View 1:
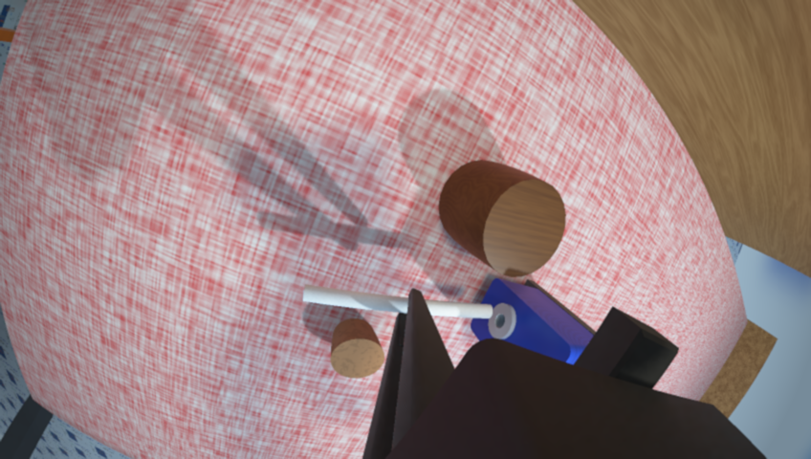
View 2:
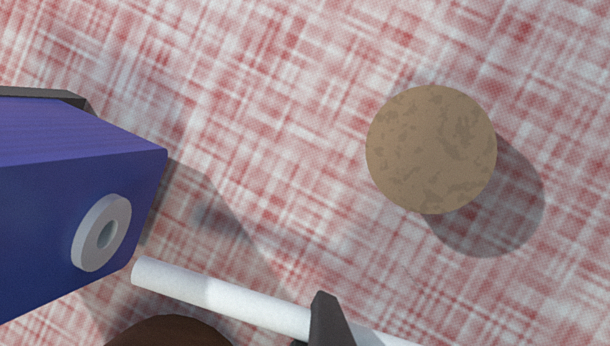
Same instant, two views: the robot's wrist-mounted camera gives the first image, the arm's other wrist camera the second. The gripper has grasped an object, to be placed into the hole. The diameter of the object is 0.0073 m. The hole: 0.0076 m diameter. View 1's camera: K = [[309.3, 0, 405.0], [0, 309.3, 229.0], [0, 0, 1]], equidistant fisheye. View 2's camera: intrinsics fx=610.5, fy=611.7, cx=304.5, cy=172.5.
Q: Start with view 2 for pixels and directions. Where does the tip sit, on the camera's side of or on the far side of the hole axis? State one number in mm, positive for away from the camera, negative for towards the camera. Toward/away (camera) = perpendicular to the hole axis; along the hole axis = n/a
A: +1.7
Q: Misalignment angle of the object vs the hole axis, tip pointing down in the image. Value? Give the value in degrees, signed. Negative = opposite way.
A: +8
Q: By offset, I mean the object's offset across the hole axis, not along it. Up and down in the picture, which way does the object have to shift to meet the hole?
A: Up
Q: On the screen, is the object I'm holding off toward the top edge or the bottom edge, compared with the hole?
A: bottom
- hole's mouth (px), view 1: (499, 320)
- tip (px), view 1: (488, 311)
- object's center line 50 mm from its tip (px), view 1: (395, 304)
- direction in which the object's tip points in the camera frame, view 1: [0.94, 0.17, 0.28]
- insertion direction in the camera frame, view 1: [0.90, 0.29, 0.33]
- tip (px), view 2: (138, 269)
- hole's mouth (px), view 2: (107, 235)
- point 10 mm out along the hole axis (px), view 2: (142, 252)
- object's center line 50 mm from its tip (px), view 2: (337, 335)
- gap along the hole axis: 10.6 mm
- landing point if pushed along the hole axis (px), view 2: (101, 251)
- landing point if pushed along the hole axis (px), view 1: (503, 314)
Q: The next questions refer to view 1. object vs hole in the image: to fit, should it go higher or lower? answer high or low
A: low
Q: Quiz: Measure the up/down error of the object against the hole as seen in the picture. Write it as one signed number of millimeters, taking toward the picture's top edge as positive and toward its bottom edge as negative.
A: +3.8 mm
